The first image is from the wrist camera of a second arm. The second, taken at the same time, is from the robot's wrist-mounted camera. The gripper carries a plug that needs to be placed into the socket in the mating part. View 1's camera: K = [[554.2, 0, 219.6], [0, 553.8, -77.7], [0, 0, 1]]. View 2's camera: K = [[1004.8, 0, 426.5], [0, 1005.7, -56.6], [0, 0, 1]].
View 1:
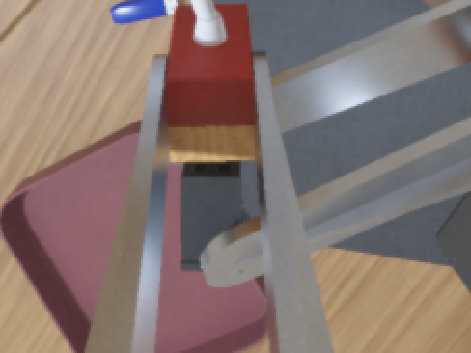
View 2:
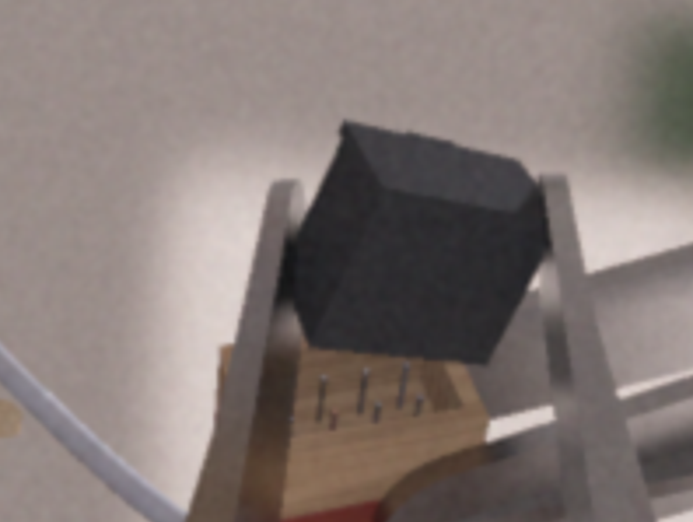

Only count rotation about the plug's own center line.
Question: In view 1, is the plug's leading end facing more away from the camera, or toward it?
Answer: toward
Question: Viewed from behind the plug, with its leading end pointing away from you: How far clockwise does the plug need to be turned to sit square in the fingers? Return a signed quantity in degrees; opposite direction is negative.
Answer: 25
